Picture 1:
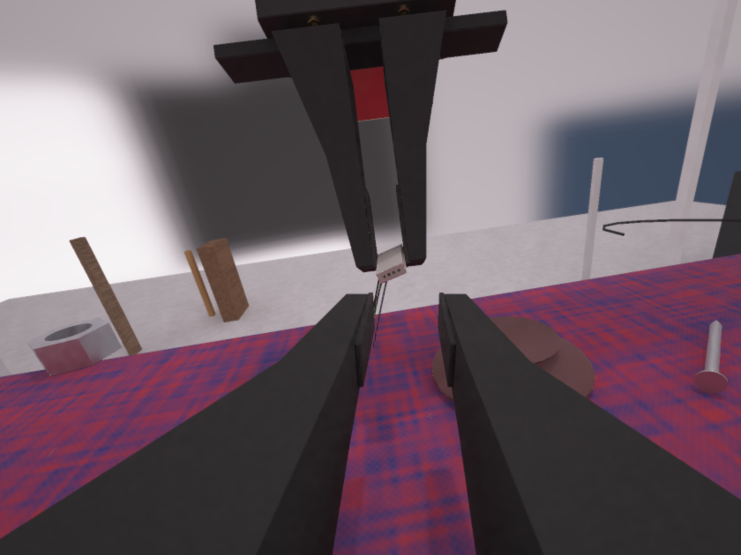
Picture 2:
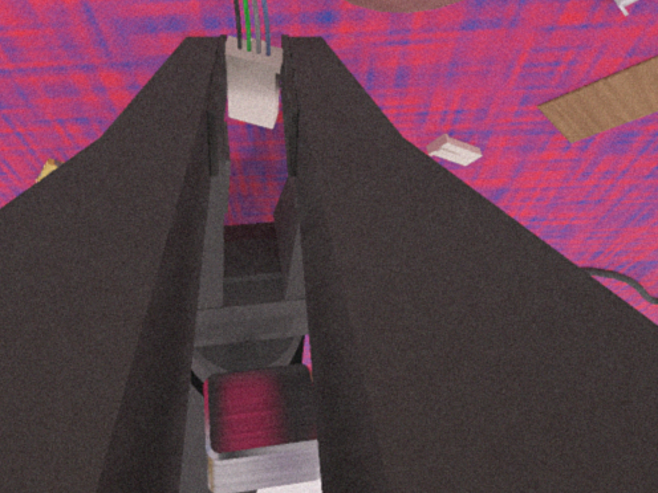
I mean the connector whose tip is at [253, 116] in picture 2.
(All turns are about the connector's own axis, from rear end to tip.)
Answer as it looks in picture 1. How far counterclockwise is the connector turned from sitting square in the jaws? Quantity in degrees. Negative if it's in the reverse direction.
17
